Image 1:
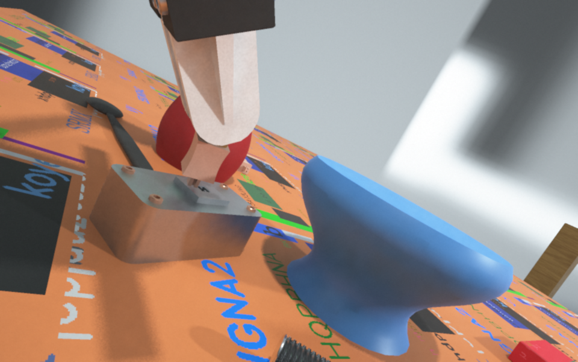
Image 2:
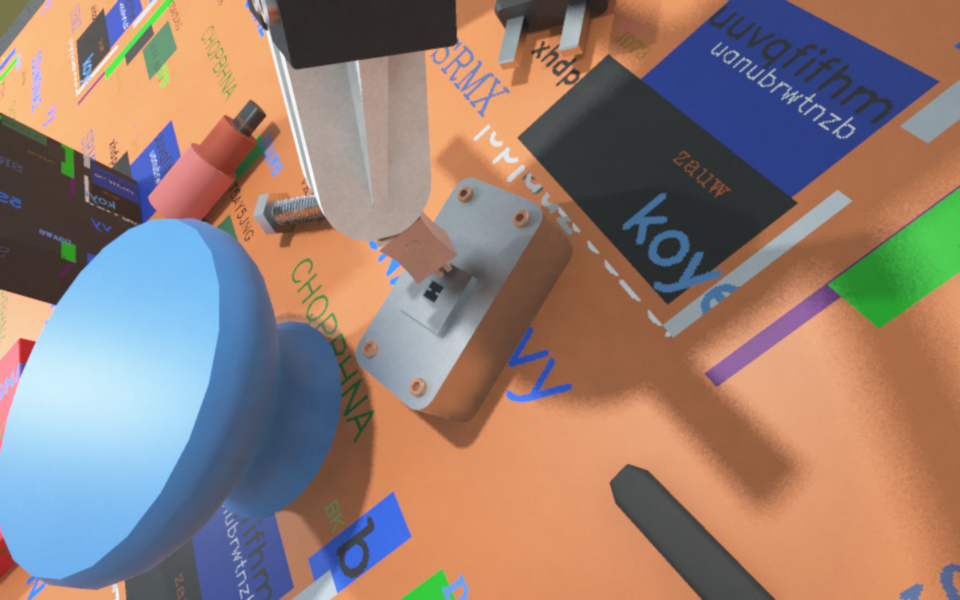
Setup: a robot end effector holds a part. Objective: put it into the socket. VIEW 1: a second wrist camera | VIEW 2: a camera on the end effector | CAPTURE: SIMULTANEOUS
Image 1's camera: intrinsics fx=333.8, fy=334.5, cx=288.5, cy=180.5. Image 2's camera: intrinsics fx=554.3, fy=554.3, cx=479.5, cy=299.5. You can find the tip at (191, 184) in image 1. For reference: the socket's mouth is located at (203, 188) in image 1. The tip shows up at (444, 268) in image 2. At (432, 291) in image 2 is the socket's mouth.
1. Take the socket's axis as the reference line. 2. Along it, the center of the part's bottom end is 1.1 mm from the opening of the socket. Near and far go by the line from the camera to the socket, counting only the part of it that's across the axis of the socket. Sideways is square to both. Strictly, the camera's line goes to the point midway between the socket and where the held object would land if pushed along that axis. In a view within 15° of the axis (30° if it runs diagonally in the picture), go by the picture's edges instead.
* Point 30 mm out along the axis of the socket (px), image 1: (235, 124)
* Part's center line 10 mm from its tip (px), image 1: (201, 163)
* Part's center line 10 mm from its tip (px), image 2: (421, 247)
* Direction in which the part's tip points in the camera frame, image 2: [0.51, 0.49, 0.71]
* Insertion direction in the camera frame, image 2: [0.50, 0.33, 0.80]
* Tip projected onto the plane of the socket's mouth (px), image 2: (446, 270)
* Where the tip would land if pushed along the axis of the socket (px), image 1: (190, 186)
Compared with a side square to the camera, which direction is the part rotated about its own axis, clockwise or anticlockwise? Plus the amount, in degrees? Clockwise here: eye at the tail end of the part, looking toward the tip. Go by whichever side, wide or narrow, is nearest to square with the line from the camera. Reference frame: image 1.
Unclear from this view: somewhere between 2 deg anticlockwise and 46 deg anticlockwise. A closer look or another angle would help.
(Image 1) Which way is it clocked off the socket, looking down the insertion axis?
Clockwise
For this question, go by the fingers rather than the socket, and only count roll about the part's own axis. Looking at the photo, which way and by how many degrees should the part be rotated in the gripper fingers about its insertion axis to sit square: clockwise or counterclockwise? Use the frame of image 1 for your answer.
counterclockwise, 9°
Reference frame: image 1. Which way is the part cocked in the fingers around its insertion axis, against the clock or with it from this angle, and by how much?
With the clock, 9°
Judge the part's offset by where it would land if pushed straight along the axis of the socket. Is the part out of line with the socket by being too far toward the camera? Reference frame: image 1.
Yes
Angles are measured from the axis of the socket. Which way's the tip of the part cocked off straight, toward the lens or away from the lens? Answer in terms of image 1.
Away
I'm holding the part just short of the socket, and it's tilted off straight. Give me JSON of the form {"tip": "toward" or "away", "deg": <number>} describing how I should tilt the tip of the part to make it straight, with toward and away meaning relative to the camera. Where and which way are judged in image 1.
{"tip": "toward", "deg": 11}
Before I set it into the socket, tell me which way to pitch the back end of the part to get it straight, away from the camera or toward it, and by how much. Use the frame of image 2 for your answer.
Toward the camera by 8°
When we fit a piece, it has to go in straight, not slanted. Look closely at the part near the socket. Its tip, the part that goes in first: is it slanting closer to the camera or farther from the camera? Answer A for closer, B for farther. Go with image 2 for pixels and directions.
A
